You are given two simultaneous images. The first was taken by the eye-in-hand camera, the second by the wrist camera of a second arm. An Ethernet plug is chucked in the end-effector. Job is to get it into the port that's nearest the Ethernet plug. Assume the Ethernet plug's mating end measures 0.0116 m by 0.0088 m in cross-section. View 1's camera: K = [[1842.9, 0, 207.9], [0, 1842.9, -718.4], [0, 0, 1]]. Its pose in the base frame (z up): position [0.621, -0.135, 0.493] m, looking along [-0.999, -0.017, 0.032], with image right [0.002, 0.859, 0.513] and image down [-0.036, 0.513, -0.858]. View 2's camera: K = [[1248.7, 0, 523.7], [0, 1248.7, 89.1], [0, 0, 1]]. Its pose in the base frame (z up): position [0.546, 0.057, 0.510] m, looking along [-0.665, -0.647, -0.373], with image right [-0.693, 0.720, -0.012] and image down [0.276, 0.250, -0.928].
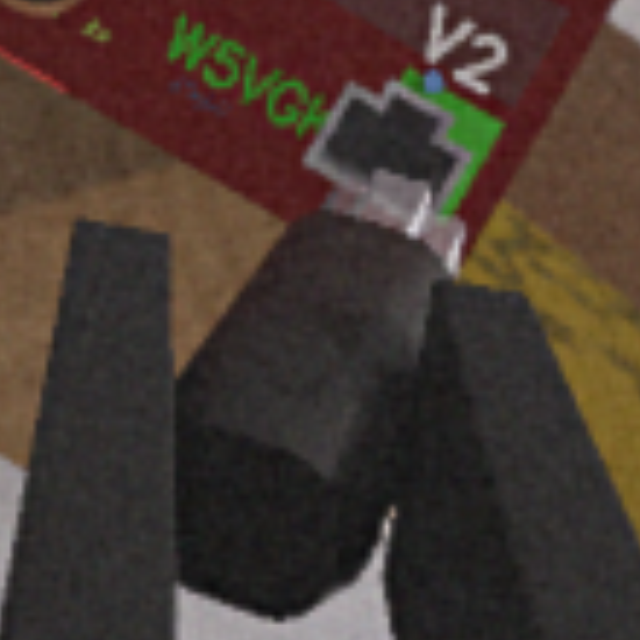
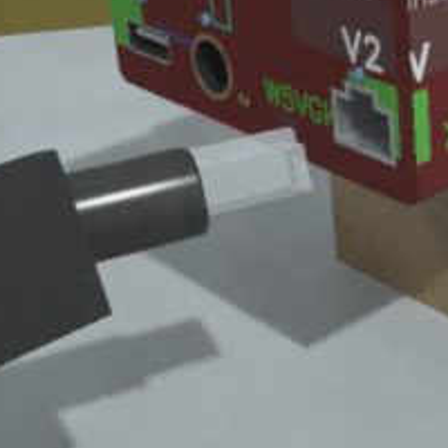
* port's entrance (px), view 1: (388, 158)
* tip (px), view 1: (394, 239)
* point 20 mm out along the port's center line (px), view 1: (417, 264)
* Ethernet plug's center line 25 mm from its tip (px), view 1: (337, 343)
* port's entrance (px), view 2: (363, 126)
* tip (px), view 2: (297, 165)
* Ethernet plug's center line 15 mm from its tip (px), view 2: (193, 190)
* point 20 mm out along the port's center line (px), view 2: (253, 170)
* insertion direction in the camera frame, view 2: [0.67, -0.28, 0.68]
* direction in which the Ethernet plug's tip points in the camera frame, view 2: [0.88, -0.21, 0.43]
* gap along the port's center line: 12.5 mm
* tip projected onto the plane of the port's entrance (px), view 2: (363, 138)
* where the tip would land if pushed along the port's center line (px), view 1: (377, 175)
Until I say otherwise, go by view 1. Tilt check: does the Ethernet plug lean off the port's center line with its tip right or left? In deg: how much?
right, 14°
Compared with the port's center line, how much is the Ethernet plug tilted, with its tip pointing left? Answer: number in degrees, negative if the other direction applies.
-14
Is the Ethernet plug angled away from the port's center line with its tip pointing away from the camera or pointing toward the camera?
away
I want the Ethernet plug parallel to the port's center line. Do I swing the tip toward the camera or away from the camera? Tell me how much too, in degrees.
toward, 13°
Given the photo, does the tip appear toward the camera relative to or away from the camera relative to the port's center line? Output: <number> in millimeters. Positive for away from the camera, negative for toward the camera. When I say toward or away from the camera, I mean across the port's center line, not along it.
+1.3
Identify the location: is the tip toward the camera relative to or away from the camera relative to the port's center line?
away
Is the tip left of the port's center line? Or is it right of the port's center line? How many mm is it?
left, 1.4 mm
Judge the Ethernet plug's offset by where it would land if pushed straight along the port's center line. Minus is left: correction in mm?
1.4 mm
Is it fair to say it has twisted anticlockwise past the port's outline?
Yes
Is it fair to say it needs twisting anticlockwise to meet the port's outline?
No
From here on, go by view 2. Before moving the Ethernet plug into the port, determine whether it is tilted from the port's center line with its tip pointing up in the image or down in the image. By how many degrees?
down, 8°
